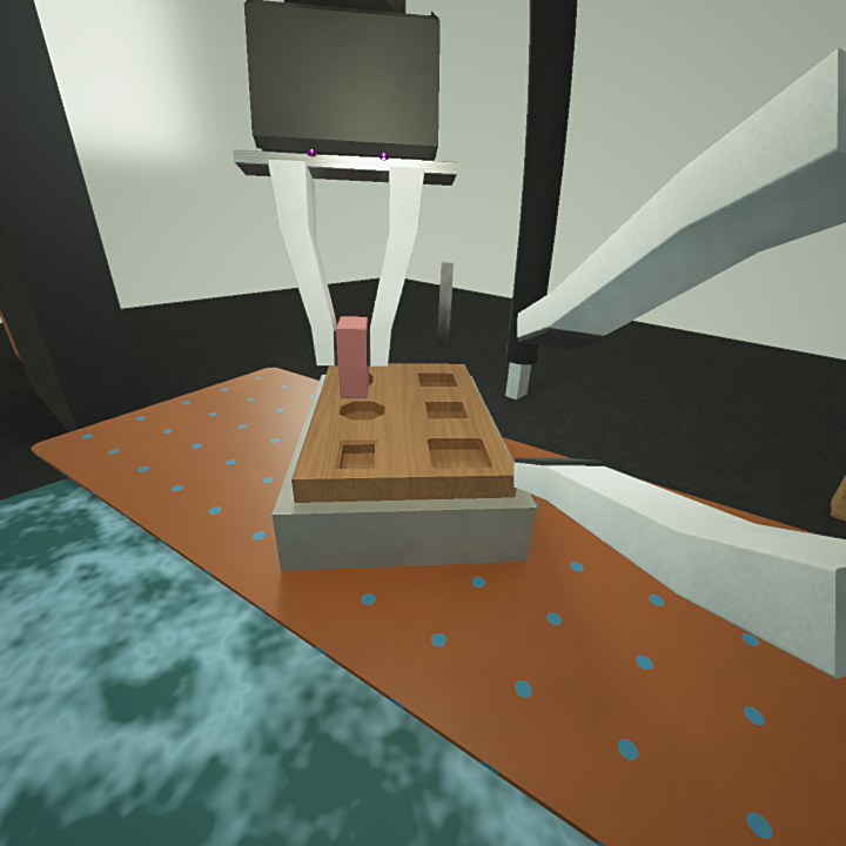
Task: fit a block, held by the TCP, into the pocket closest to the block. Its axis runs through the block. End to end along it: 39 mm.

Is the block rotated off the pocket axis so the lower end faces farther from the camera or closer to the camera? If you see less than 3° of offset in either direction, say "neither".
neither

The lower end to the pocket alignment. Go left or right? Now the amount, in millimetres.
left, 0.1 mm

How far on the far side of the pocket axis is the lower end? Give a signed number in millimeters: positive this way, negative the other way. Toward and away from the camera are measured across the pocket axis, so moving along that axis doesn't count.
1.7

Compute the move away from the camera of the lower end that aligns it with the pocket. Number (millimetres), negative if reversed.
-1.7
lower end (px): (355, 390)
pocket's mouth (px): (357, 453)
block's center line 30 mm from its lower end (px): (353, 337)
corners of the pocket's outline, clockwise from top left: (343, 441), (374, 441), (373, 466), (338, 467)
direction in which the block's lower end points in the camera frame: [-0.04, 0.89, 0.45]
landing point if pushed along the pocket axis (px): (357, 452)
